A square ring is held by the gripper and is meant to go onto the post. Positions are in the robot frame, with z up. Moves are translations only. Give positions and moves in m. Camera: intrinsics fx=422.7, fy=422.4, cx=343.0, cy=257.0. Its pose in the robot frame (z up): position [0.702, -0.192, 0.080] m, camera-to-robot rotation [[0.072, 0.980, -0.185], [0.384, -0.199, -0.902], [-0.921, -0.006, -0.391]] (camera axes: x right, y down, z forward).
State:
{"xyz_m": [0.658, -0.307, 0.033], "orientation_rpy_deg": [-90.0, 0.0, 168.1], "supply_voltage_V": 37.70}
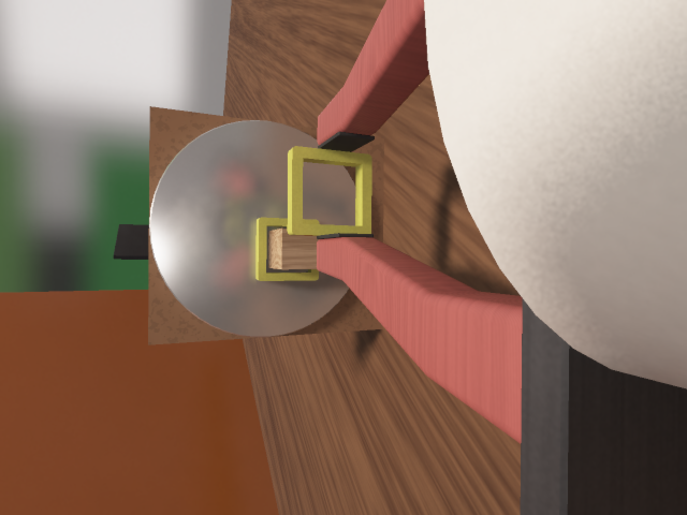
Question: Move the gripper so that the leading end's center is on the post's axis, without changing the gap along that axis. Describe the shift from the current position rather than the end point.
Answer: [0.016, -0.003, -0.001]
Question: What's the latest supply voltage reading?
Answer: 37.70 V
